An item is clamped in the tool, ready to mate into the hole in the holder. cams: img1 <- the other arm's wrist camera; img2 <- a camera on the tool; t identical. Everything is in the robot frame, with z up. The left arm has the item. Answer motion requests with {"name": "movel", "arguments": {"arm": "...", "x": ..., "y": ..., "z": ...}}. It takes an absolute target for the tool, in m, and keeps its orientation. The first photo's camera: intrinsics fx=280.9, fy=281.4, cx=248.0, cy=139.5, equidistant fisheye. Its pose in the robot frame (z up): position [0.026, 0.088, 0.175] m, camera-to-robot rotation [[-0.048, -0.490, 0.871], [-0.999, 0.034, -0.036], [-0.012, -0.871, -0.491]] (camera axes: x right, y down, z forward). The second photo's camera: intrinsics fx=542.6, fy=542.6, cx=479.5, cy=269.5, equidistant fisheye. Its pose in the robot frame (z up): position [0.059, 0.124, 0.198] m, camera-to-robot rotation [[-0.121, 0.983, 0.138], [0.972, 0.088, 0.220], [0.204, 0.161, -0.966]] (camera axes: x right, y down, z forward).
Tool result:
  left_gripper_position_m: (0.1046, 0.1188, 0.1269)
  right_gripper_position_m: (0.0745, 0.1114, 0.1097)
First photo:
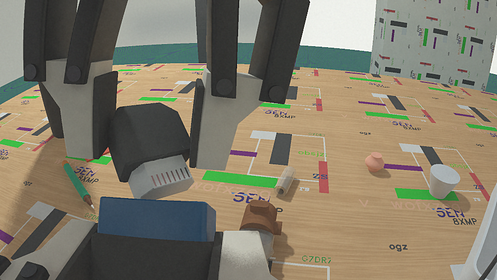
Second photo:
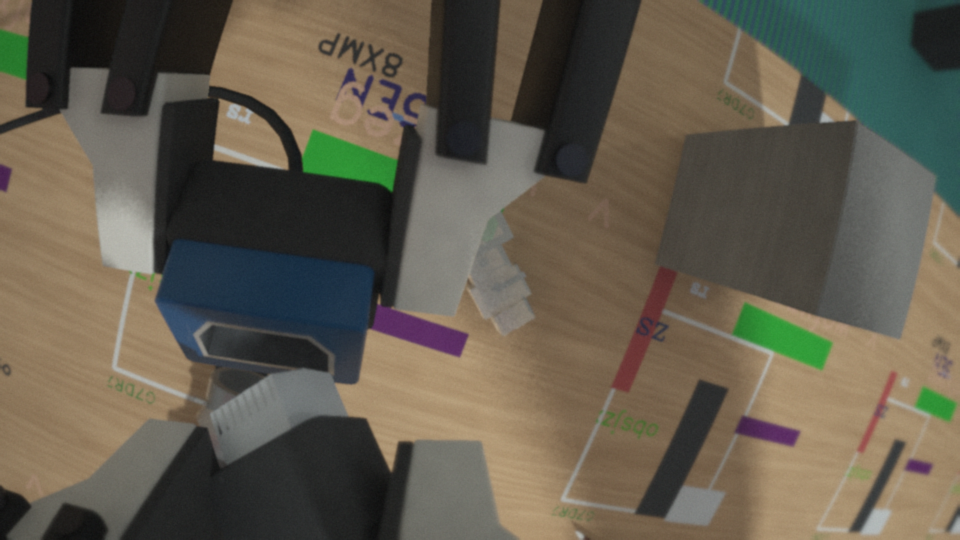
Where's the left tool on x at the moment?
0.1046
